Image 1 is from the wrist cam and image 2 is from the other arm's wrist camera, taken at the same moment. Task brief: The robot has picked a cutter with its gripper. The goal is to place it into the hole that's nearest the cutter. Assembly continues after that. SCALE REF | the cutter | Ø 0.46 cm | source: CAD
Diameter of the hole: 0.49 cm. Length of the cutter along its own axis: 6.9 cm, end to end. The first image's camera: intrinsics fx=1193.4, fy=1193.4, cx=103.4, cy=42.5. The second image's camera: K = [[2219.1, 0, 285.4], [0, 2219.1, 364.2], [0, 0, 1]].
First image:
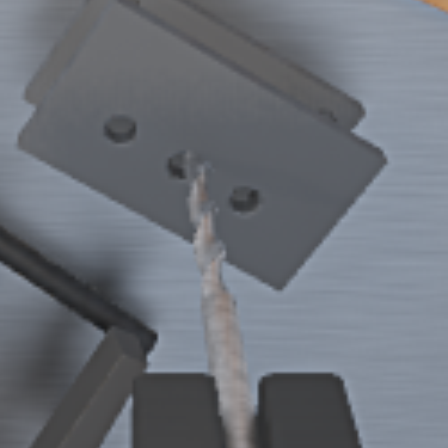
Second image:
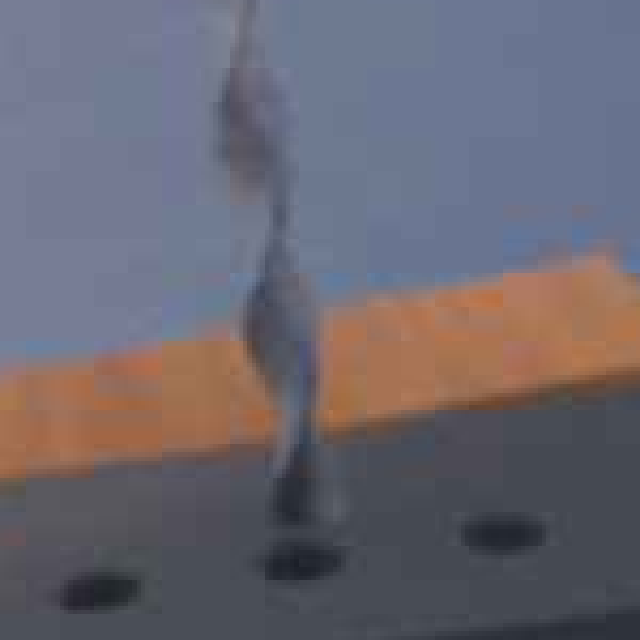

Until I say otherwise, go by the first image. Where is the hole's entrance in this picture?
[183, 166]
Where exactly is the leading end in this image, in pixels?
[197, 160]
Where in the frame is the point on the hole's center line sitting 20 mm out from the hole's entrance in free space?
[192, 234]
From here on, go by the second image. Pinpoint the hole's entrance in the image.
[303, 559]
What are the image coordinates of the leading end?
[310, 518]
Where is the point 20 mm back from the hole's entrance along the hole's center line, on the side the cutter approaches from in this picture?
[253, 239]
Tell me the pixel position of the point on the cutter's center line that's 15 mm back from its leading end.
[274, 284]
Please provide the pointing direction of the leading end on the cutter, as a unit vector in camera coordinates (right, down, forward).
[0.14, 0.92, 0.37]
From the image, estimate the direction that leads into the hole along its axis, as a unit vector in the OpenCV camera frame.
[0.14, 0.92, 0.37]
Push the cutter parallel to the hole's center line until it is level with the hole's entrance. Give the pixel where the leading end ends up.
[313, 537]
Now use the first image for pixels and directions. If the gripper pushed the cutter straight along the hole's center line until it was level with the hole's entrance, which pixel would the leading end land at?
[196, 156]
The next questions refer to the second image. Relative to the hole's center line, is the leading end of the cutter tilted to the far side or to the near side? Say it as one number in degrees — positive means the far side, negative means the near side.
0
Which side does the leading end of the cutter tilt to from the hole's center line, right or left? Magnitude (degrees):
0°
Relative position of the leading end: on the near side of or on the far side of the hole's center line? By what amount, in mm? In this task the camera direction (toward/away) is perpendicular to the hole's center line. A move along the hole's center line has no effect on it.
Far side, 2.7 mm
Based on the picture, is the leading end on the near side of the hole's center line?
No
